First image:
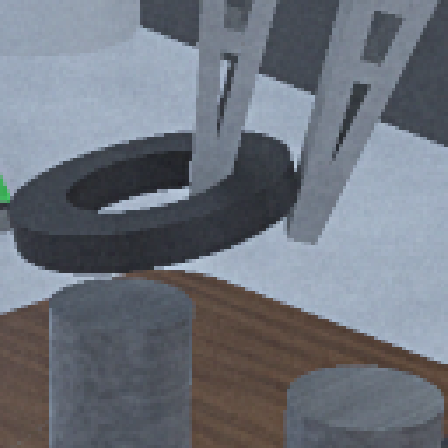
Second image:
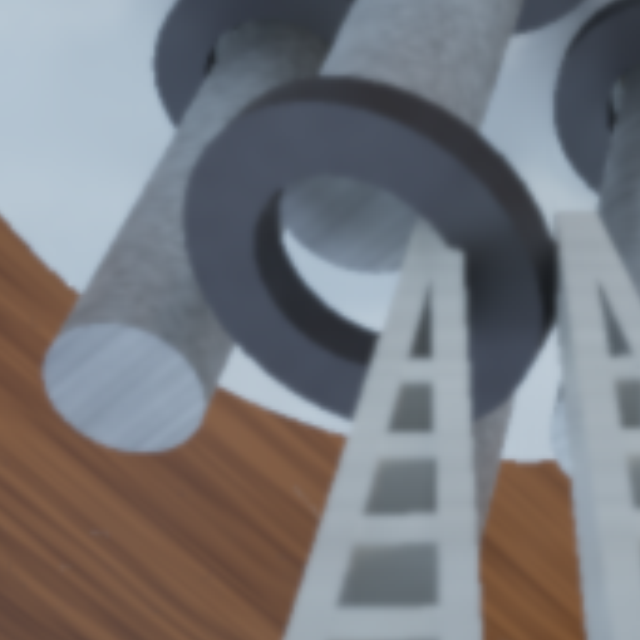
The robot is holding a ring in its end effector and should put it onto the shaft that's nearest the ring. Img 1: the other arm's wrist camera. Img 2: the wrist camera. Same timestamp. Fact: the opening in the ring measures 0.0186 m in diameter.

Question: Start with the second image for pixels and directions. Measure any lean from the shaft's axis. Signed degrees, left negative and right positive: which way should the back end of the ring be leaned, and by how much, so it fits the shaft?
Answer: +12°
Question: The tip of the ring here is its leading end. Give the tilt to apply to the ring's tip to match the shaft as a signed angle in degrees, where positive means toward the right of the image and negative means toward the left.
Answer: -12°
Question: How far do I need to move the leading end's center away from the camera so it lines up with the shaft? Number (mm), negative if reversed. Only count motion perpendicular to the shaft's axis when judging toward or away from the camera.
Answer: 3.5
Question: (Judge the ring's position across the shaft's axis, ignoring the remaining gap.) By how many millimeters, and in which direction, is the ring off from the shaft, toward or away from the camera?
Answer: 3.5 mm toward the camera
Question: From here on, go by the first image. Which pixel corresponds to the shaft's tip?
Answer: (121, 303)
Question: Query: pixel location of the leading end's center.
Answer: (157, 218)
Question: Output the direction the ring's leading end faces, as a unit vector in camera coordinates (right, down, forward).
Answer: [0.19, 0.91, 0.37]
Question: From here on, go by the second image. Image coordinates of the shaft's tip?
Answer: (361, 200)
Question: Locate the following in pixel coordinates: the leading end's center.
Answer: (380, 243)
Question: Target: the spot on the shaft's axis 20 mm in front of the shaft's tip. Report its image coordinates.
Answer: (304, 343)
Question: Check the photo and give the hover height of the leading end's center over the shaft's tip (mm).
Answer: 9.2 mm
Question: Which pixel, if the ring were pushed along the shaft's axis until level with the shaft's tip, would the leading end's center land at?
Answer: (404, 181)
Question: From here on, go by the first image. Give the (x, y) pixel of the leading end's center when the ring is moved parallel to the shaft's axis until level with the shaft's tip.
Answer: (155, 296)
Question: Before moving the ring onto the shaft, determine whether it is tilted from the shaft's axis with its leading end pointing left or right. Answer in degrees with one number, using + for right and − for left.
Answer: 12
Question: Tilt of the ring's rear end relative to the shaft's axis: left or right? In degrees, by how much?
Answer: left, 12 degrees
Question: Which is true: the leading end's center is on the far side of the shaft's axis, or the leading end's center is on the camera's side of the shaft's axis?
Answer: far side
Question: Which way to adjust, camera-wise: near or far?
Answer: Near.
